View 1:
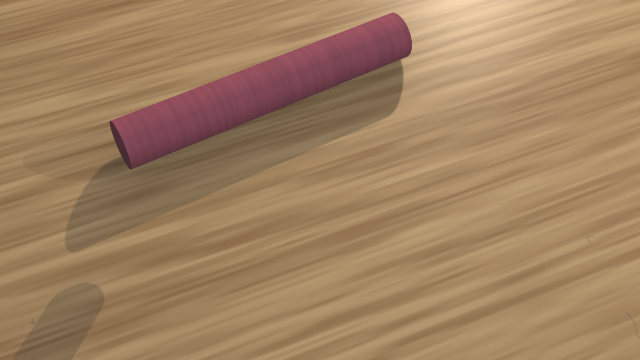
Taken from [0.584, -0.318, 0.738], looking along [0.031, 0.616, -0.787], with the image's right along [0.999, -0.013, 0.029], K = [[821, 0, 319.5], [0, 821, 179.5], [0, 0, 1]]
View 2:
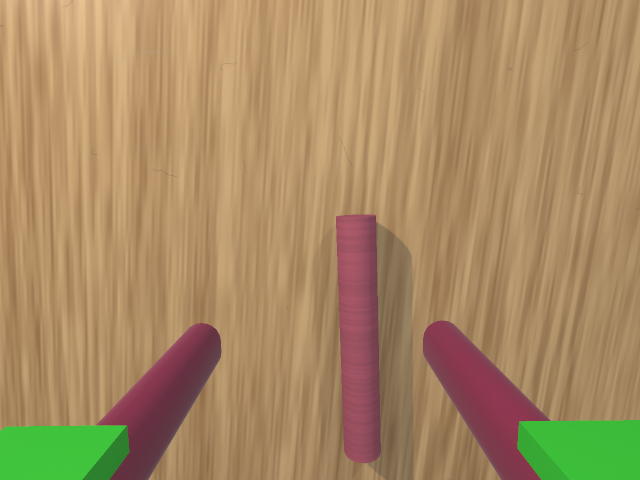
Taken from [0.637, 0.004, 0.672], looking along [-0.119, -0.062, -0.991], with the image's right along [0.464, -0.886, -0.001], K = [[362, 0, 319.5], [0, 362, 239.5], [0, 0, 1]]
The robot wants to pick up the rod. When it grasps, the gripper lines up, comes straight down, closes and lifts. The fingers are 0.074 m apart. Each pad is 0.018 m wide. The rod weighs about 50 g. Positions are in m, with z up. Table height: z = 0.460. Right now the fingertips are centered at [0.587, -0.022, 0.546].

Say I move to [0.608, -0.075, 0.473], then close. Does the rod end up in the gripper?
No.

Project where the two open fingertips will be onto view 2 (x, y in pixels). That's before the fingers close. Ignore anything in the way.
[353, 302] and [483, 300]

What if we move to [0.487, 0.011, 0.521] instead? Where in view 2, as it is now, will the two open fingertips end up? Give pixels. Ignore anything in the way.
[75, 474] and [235, 472]

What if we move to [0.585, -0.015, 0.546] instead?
[200, 342] and [401, 340]

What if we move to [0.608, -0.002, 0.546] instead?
[195, 273] and [402, 271]

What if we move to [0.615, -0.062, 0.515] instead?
[345, 304] and [509, 302]

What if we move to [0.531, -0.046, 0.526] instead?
[227, 457] and [394, 456]

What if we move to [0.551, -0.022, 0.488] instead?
[221, 357] and [359, 356]

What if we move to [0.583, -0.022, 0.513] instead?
[236, 322] and [398, 321]

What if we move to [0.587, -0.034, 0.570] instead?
[234, 397] and [479, 394]
